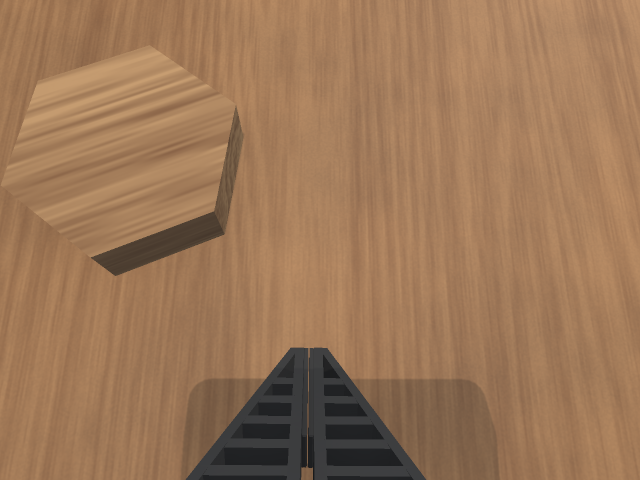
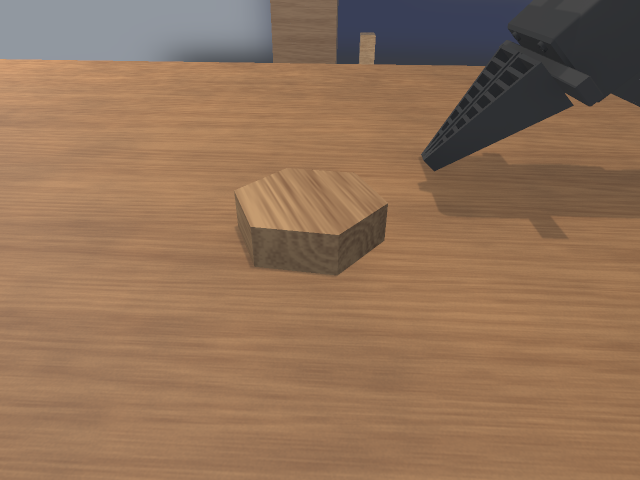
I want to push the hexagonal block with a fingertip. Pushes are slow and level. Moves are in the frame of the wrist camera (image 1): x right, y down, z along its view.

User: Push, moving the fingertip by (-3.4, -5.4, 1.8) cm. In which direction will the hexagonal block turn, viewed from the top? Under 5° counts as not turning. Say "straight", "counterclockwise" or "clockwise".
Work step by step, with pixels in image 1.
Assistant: The push goes from (308, 362) to (191, 160).
In image 1, it goes mostly up.
The center of mass is at (132, 159). Projected to the push's height, it's at (127, 150).
The push's line passes right of the center of mass.
Pushing up, right of the center of mass, turns it counterclockwise.
Answer: counterclockwise

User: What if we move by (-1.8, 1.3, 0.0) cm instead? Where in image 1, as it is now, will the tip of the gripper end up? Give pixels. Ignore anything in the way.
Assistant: (239, 414)

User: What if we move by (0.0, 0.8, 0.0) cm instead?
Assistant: (308, 393)

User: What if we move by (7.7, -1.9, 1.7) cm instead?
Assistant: (576, 282)
